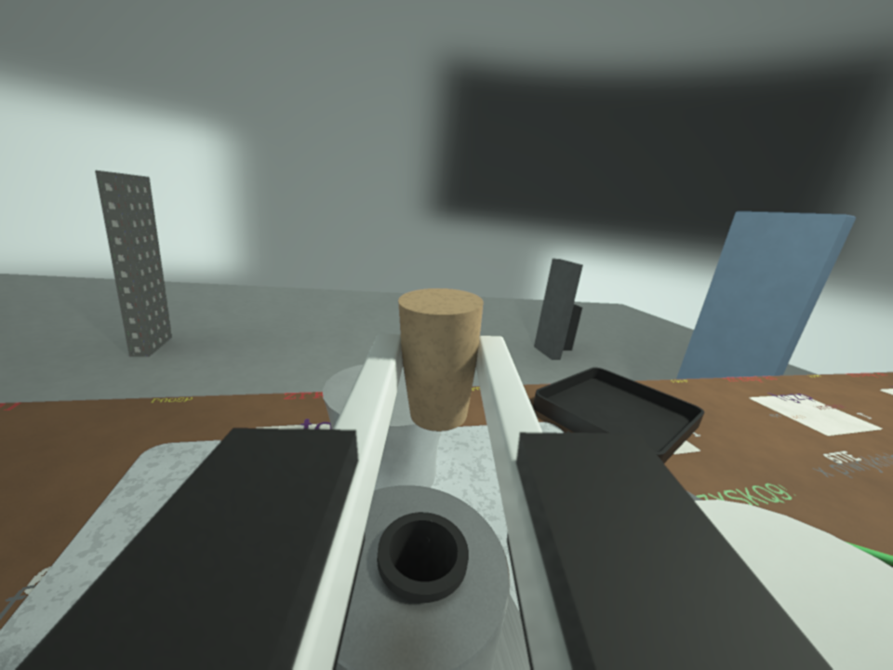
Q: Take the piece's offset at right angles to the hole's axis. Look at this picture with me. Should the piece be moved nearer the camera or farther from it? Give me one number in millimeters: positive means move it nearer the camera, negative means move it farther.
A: +10 mm
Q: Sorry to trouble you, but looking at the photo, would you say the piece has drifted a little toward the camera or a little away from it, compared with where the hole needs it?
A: away
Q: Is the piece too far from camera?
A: Yes
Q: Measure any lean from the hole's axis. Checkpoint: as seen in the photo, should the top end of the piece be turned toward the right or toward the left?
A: right
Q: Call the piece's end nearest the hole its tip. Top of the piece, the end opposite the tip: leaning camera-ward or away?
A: Camera-ward
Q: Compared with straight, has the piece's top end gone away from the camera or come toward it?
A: Toward
